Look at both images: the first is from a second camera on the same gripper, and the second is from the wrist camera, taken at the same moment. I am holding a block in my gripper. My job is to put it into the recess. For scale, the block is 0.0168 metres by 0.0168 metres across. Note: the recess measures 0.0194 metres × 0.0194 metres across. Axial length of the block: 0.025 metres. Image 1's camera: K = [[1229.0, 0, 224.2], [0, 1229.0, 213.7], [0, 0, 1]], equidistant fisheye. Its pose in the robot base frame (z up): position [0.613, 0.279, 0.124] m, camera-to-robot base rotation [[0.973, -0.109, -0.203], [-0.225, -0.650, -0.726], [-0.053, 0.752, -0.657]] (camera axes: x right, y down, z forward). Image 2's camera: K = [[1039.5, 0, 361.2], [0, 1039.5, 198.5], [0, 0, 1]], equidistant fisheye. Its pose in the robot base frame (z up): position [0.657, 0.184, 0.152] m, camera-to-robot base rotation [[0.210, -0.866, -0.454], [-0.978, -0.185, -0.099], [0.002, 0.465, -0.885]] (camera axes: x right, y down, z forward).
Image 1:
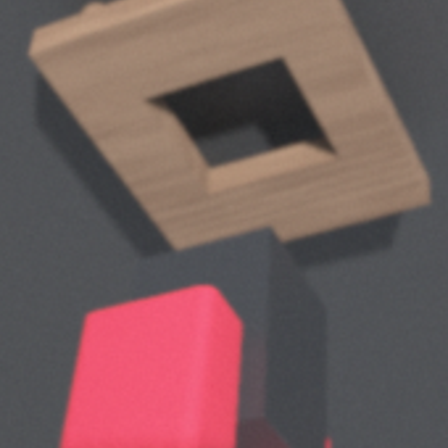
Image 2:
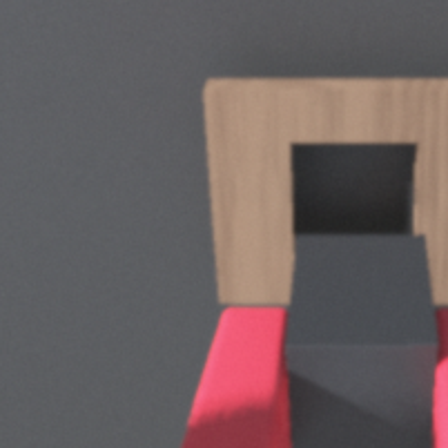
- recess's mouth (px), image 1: x=243, y=129
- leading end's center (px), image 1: x=233, y=285
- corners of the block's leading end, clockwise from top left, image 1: x=137, y=259, x=271, y=224, x=326, y=309, x=201, y=338
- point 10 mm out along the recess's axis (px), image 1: x=239, y=185
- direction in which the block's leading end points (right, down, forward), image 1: [0.05, -0.75, 0.65]
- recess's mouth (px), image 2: x=354, y=199
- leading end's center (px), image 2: x=360, y=288
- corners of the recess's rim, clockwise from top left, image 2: x=289, y=142, x=418, y=142, x=415, y=253, x=293, y=253
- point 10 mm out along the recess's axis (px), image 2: x=353, y=231
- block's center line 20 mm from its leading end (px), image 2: x=361, y=380
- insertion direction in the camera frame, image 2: [0.00, -0.46, 0.89]
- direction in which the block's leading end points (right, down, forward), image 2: [0.00, -0.46, 0.89]
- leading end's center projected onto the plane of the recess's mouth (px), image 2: x=360, y=202
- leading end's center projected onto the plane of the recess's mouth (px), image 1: x=243, y=135
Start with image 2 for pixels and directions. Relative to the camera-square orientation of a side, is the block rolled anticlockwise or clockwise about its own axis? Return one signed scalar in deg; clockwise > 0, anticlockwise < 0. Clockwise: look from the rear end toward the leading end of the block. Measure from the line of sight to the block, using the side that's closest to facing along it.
0.4
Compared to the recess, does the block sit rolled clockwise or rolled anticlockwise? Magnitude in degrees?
0.0 deg
